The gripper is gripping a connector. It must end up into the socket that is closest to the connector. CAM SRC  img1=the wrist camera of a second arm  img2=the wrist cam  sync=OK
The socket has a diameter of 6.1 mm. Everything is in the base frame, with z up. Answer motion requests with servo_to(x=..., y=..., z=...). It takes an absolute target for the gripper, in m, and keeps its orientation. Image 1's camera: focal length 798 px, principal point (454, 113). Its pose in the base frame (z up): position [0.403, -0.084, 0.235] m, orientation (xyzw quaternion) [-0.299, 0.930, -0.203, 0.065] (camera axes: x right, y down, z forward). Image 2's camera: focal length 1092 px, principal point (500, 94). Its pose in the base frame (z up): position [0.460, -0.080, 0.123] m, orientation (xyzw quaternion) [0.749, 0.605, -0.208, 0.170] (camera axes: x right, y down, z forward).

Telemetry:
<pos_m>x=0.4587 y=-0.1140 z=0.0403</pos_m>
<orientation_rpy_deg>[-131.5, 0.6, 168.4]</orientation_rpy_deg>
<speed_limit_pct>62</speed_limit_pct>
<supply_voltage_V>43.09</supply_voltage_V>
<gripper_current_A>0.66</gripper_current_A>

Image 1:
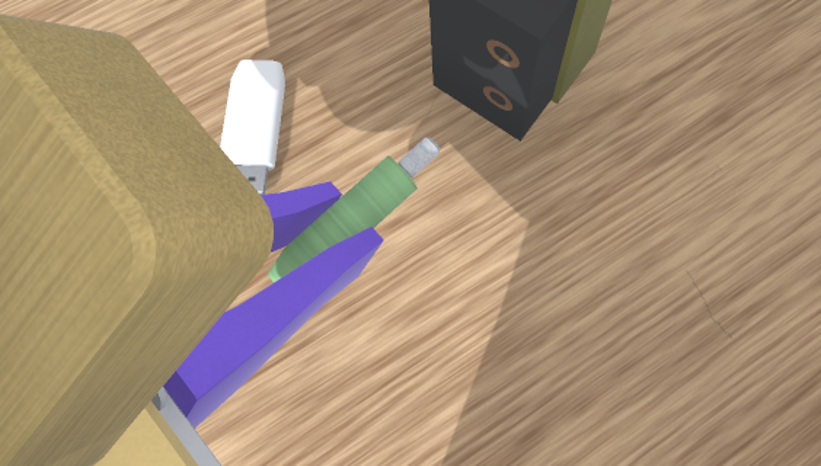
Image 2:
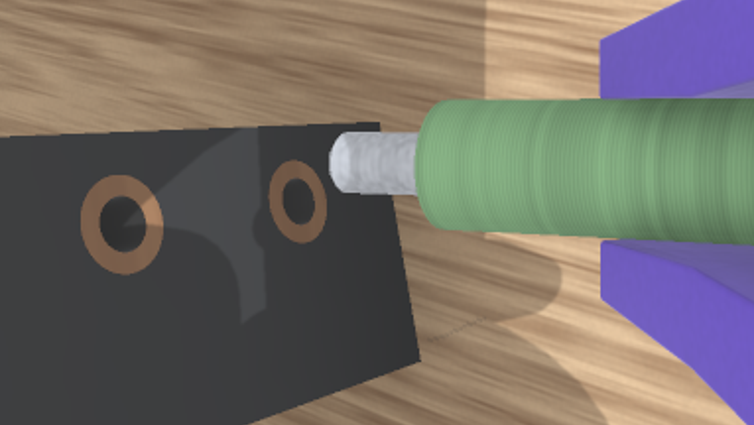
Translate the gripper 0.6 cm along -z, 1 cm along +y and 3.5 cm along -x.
servo_to(x=0.4237, y=-0.1040, z=0.0343)
